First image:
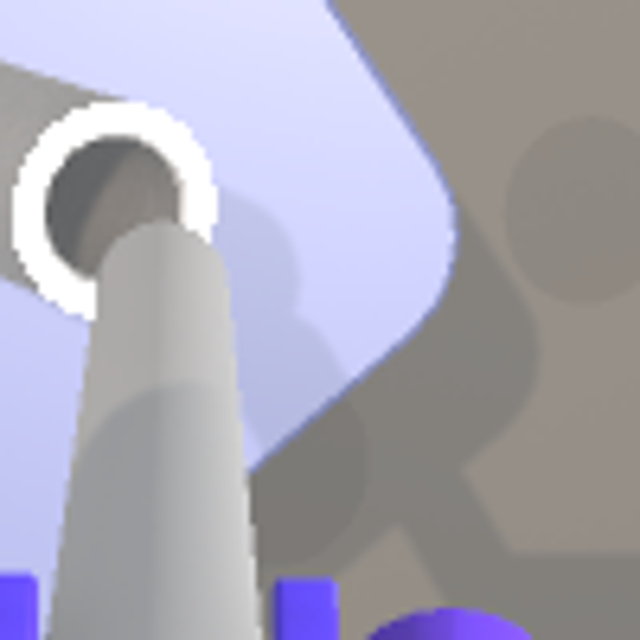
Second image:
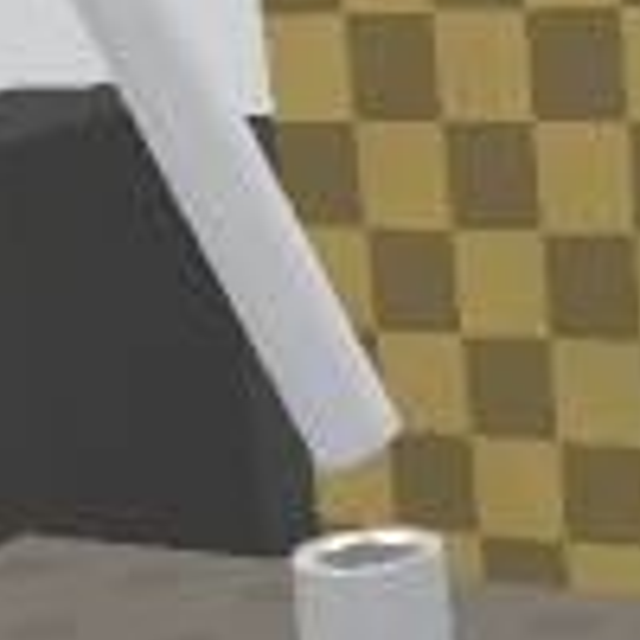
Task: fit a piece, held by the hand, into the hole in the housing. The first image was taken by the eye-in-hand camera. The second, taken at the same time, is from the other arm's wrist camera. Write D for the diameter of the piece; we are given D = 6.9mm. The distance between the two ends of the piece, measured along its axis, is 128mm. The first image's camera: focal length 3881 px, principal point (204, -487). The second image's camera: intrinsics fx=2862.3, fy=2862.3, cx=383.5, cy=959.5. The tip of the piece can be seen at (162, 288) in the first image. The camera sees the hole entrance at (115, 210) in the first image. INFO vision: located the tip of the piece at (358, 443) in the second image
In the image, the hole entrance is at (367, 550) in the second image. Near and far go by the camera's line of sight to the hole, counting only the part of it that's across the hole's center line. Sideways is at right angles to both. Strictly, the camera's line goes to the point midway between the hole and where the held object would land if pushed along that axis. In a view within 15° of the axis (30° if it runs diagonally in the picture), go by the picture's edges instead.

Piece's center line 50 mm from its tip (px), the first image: (158, 469)
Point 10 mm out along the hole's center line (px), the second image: (353, 422)
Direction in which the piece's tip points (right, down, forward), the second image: [0.44, 0.76, 0.47]
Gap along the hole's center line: 9 mm
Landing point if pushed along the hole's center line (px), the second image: (371, 561)
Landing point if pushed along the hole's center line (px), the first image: (102, 262)

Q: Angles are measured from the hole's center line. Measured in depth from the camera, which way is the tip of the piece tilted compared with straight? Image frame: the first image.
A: Away from the camera

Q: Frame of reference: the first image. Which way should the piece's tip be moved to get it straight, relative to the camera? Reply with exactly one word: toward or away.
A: toward
